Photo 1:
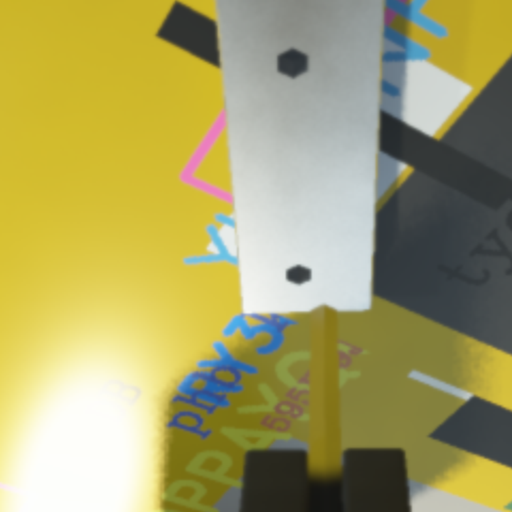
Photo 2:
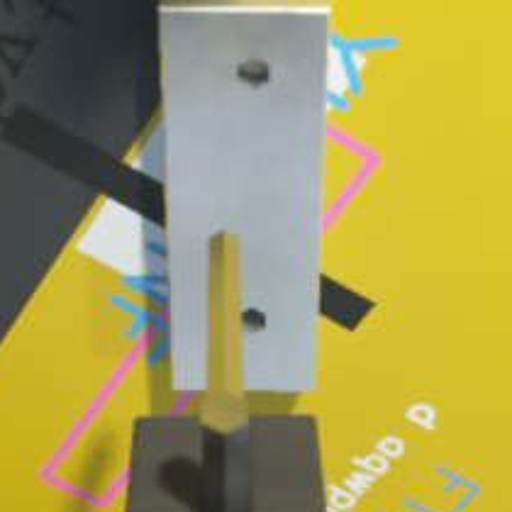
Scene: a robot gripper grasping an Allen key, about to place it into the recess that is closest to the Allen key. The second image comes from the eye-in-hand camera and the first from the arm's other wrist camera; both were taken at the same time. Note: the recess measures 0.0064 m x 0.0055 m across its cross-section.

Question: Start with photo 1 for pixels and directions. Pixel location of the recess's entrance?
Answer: [298, 274]
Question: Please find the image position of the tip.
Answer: [324, 314]
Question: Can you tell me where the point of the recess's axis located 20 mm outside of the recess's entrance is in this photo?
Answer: [299, 345]
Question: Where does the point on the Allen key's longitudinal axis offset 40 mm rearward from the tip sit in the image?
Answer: [325, 504]
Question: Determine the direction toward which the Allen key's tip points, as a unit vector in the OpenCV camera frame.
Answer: [-0.01, -0.50, 0.87]
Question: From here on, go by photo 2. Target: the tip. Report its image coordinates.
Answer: [223, 243]
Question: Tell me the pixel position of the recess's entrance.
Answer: [253, 73]
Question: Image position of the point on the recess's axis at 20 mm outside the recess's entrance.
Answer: [254, 122]
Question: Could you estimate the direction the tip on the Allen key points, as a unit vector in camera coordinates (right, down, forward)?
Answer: [-0.01, -0.50, 0.87]
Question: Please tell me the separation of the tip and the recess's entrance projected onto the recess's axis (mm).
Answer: 28 mm
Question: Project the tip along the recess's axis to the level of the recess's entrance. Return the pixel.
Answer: [227, 160]
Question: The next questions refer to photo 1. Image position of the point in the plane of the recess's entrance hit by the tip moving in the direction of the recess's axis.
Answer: [319, 214]
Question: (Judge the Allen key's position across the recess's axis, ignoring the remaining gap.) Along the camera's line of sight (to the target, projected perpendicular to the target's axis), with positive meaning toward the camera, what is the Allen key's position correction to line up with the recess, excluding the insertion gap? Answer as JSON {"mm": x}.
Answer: {"mm": -17}
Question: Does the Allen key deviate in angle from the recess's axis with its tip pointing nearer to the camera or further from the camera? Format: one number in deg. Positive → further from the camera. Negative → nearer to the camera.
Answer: 7
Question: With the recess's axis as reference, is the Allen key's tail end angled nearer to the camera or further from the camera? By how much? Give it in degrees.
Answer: nearer, 7°
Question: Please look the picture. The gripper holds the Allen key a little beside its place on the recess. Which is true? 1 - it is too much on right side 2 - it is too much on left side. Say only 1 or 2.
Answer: 1
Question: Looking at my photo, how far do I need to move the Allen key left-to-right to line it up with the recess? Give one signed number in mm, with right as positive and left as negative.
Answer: -5 mm
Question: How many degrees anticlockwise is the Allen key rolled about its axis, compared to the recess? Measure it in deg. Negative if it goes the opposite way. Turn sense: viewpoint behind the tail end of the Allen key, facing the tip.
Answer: 0
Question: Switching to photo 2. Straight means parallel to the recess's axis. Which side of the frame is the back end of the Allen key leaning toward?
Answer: Right
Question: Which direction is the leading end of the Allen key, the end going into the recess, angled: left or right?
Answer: left
